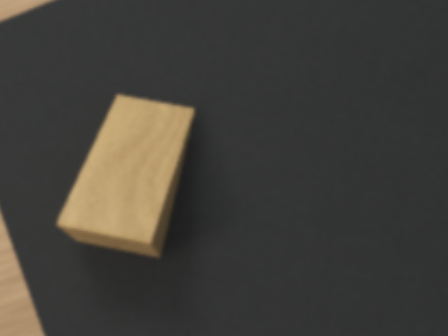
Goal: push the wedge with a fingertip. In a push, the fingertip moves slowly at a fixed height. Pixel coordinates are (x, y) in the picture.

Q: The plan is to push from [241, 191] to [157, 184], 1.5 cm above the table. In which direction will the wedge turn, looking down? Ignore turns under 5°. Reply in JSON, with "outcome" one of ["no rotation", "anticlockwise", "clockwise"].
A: {"outcome": "no rotation"}
